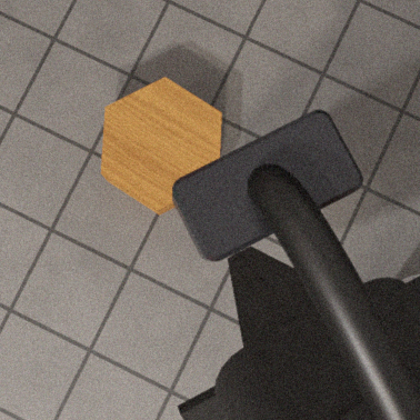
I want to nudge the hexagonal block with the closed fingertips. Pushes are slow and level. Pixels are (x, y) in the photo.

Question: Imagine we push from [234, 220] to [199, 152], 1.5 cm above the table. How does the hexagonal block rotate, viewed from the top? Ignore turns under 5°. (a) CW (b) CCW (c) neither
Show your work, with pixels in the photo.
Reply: In the photo, it goes mostly up.
The center of mass is at [162, 148].
The push's line passes right of the center of mass.
Pushing up, right of the center of mass, turns it counterclockwise.
Answer: b
